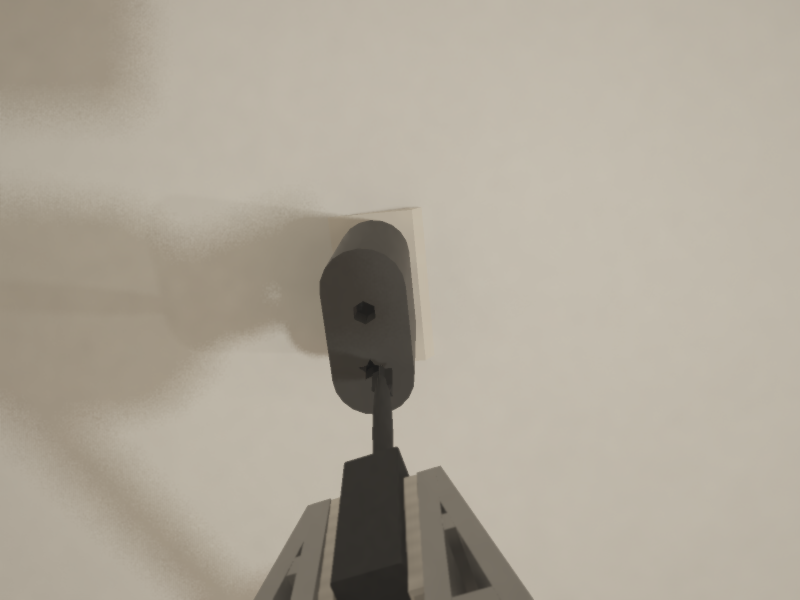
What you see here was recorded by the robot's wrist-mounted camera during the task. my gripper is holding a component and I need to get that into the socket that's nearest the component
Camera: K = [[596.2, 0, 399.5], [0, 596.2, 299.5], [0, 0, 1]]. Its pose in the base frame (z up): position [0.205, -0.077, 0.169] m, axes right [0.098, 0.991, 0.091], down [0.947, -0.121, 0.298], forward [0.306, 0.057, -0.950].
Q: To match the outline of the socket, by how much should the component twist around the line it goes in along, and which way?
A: Clockwise, 13°.
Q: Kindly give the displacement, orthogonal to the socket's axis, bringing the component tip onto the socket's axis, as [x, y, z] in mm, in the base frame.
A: [0.1, -3.1, -0.4]
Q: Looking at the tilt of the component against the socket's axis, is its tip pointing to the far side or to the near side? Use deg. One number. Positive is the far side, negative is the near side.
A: 1
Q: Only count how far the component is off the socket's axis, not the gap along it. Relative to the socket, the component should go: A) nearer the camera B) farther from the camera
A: B
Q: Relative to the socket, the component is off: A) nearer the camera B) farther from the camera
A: A
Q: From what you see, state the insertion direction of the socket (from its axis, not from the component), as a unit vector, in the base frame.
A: [0.00, 0.13, -0.99]
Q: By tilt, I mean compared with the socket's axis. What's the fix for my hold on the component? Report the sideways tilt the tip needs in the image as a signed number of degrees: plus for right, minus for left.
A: 3°
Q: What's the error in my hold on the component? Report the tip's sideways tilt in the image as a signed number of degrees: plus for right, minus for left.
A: -3°
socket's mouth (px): [371, 370]
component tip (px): [383, 373]
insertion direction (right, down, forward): [0.04, -0.31, 0.95]
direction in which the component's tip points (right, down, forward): [-0.02, -0.31, 0.95]
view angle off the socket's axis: 25 deg
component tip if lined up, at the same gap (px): [370, 374]
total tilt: 3 deg
